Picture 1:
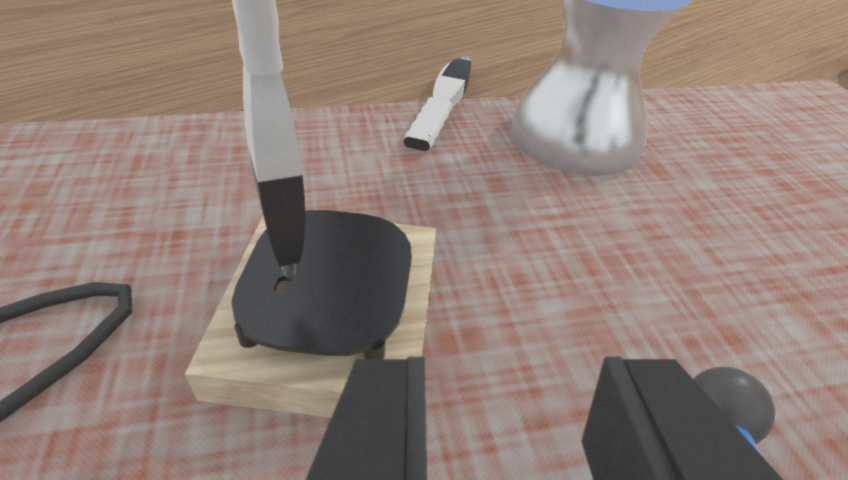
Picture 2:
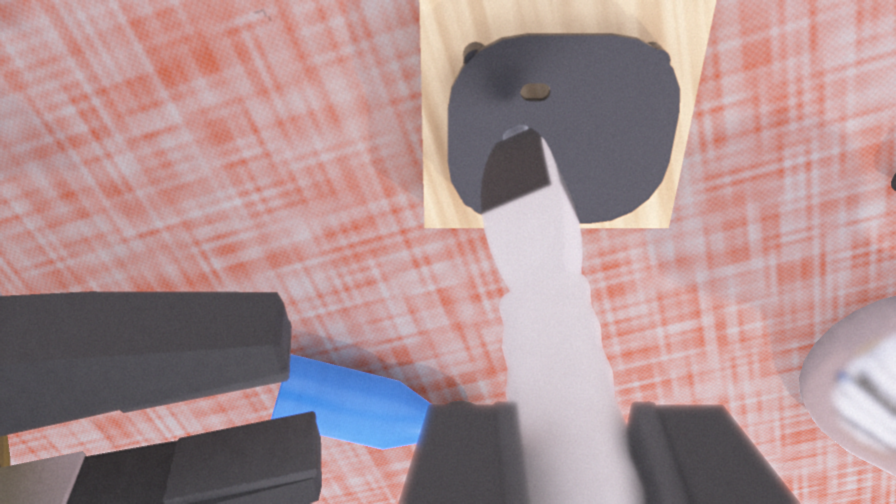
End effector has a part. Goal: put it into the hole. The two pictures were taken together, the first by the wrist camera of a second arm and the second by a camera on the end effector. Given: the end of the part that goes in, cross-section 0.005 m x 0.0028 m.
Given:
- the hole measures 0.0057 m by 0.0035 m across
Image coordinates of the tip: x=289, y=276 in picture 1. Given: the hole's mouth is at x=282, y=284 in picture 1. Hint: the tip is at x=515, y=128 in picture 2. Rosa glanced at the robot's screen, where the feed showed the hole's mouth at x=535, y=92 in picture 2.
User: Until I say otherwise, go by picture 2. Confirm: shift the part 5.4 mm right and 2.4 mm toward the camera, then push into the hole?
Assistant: Not yet. Twist the part 27° clockwise, as seen from its back end. Then make that move, and slide it straight in.
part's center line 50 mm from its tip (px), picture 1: x=261, y=57
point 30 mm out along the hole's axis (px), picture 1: x=263, y=183
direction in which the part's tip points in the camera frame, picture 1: [-0.08, 0.71, 0.70]
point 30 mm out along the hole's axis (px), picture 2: x=557, y=158
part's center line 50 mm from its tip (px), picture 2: x=544, y=298
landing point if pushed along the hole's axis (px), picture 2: x=511, y=111
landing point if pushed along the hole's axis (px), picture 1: x=293, y=300
